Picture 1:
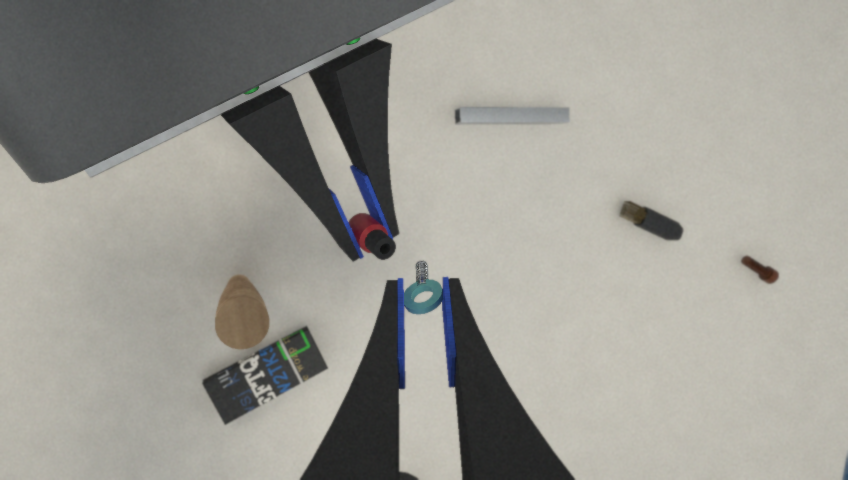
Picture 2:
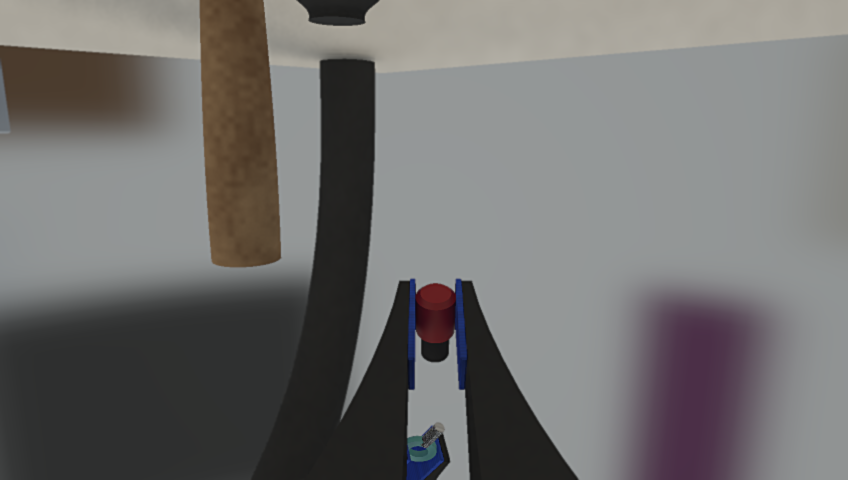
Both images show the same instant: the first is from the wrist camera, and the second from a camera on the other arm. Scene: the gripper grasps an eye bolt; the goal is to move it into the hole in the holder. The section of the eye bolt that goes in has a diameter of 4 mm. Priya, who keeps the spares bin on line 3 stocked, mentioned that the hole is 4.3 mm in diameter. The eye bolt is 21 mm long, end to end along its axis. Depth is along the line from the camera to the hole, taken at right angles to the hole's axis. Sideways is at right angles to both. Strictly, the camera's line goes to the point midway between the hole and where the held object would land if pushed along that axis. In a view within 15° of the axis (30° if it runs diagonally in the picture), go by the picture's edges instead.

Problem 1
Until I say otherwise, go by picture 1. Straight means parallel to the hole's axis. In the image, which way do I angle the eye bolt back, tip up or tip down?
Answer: Tip down

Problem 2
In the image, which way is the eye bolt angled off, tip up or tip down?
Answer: Tip up

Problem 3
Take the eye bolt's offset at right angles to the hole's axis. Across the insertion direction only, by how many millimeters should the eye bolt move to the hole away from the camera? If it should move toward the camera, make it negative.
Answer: +5 mm

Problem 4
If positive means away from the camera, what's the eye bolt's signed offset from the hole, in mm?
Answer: -5 mm

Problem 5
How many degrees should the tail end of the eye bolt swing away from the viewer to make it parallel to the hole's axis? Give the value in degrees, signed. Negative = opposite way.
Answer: +8

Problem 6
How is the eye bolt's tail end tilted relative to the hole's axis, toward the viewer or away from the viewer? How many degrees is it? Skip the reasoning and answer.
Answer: 8 degrees toward
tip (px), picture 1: [421, 264]
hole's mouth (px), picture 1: [385, 248]
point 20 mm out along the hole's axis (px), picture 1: [410, 271]
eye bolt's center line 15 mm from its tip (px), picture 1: [423, 297]
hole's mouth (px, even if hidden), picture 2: [434, 352]
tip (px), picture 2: [439, 427]
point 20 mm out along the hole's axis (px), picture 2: [434, 395]
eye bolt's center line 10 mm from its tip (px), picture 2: [425, 442]
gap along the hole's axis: 28 mm
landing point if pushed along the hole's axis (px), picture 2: [441, 367]
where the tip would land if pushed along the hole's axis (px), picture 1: [383, 232]

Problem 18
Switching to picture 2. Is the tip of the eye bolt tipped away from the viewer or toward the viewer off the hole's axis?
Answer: toward

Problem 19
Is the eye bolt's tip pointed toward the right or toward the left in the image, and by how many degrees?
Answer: Toward the right, 29°

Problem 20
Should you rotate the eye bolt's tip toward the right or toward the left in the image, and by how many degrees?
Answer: Toward the left, 29°
